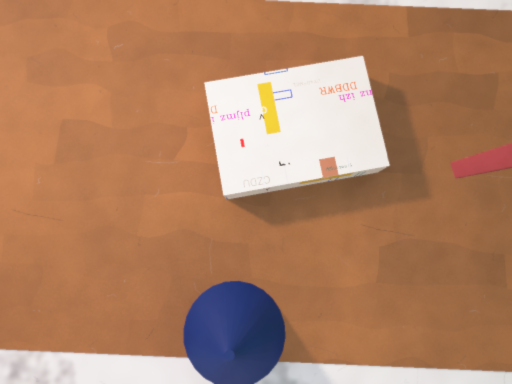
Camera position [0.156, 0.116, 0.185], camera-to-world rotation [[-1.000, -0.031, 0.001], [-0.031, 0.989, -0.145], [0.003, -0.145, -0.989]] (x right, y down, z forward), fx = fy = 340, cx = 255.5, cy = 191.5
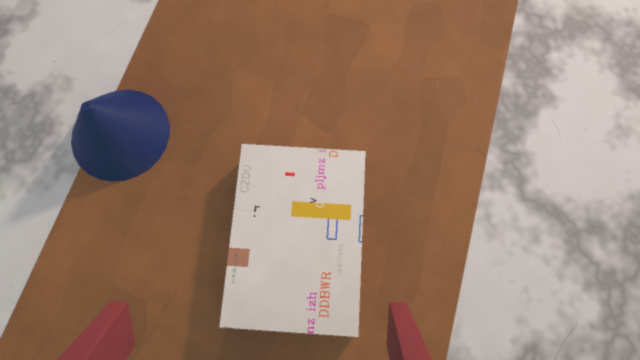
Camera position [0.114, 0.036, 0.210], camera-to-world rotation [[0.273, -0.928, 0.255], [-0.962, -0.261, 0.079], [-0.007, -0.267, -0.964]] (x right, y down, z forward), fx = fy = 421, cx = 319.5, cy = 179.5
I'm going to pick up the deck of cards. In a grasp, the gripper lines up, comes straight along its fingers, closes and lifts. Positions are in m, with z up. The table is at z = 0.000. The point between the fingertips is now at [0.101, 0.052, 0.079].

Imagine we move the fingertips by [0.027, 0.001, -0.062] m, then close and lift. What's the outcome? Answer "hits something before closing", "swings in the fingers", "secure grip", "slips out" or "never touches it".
secure grip

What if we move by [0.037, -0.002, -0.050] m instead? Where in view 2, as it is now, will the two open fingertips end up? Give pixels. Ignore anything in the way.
[219, 231] and [395, 231]
